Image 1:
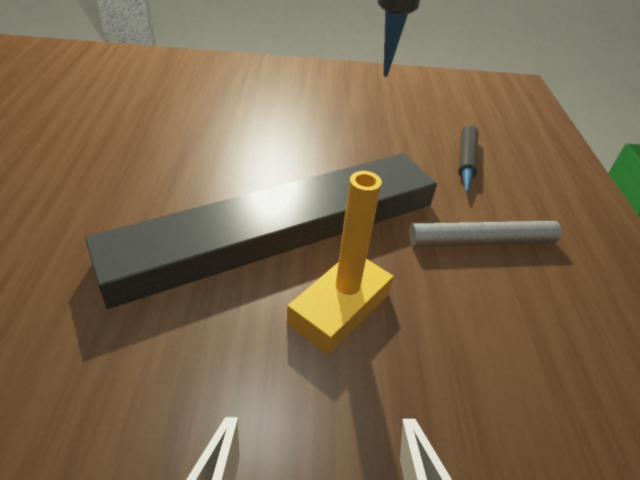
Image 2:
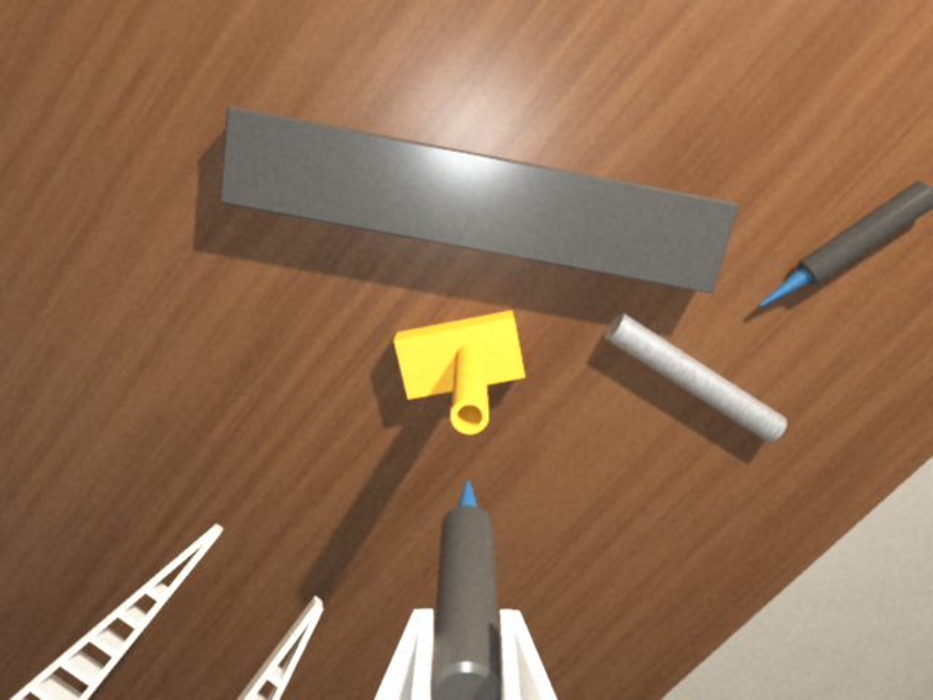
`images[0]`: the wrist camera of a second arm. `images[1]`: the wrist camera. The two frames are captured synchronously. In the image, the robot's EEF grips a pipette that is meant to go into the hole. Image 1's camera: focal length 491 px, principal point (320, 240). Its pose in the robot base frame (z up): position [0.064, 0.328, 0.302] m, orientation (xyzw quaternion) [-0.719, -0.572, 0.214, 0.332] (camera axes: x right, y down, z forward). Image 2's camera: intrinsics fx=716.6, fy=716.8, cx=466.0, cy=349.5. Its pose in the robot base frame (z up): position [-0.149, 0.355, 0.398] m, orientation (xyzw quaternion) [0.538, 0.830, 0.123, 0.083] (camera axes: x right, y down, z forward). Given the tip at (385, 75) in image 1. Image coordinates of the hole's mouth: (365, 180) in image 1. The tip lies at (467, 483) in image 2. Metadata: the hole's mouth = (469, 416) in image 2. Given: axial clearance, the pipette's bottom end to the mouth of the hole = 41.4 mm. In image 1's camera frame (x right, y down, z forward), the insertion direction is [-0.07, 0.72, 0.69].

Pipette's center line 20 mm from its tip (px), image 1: (397, 8)
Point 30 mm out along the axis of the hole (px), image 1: (378, 106)
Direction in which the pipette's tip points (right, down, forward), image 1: [-0.07, 0.72, 0.69]
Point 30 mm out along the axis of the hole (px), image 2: (469, 459)
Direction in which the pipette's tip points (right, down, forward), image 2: [0.01, -0.30, 0.96]
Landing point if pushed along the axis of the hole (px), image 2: (468, 420)
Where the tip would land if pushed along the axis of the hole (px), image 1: (367, 182)
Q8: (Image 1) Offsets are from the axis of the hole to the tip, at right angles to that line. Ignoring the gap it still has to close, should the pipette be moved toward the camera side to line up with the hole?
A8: No
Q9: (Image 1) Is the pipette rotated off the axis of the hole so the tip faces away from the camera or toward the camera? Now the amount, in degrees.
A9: 0 deg
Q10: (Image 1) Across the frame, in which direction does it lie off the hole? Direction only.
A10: right
